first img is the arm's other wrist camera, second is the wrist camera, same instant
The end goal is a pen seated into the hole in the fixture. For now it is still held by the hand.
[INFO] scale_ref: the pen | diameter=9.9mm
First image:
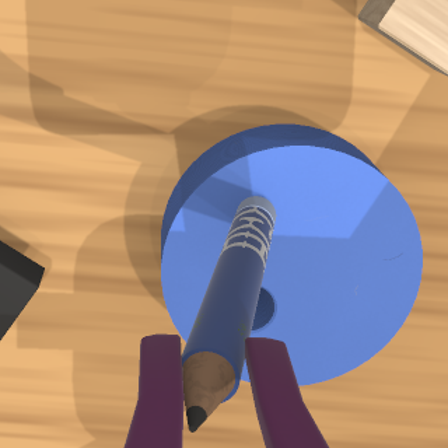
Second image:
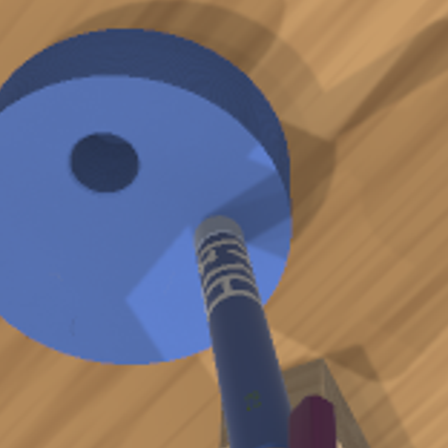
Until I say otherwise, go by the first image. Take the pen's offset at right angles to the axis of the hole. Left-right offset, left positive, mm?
-8.5 mm
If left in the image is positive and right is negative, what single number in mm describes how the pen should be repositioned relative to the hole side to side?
+8.5 mm
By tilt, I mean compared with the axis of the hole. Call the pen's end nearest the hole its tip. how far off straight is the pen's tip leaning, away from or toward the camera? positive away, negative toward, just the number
+5°
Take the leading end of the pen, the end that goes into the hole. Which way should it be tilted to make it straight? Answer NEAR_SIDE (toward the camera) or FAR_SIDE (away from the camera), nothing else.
NEAR_SIDE
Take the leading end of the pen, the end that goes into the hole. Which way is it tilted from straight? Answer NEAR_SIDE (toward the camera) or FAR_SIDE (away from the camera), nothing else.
FAR_SIDE
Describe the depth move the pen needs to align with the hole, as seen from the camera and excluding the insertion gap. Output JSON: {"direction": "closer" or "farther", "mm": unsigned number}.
{"direction": "farther", "mm": 25.6}
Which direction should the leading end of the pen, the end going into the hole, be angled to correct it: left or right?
left
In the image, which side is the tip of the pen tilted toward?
Right
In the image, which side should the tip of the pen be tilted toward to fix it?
Left
